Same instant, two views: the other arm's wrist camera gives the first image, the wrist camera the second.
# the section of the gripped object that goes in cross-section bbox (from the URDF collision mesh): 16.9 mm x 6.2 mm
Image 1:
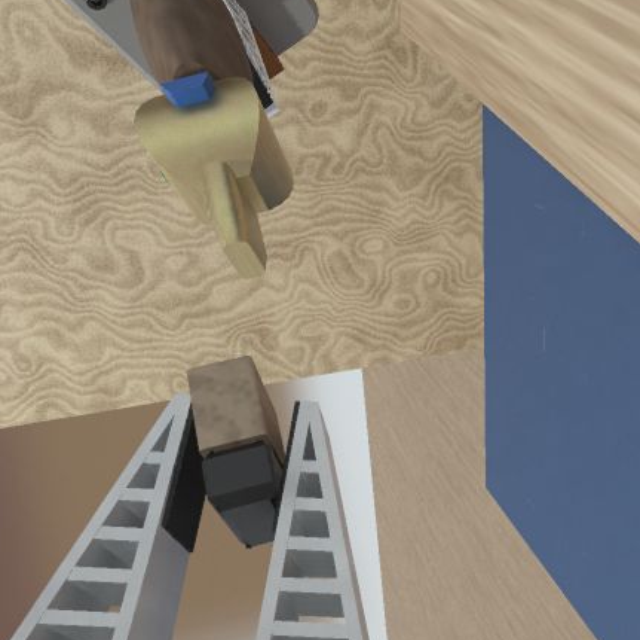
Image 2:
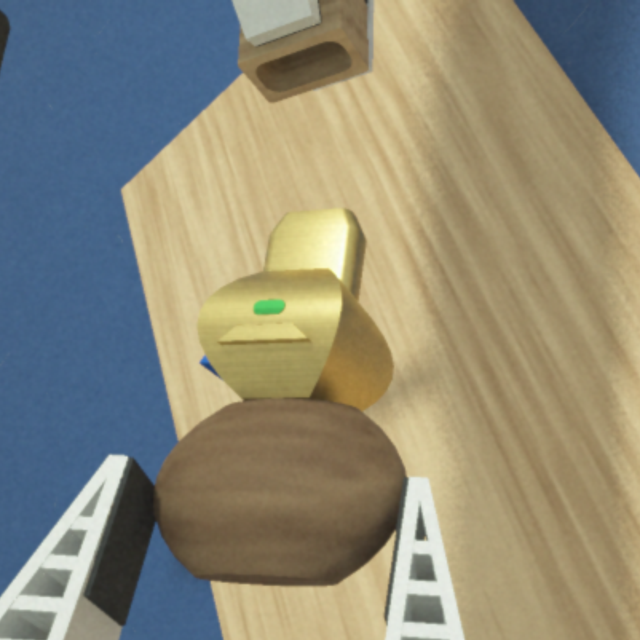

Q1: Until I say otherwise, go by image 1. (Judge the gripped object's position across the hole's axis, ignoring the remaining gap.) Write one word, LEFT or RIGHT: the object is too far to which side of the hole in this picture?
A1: RIGHT
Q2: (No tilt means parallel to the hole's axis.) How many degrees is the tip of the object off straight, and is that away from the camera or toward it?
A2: 8°, away from the camera
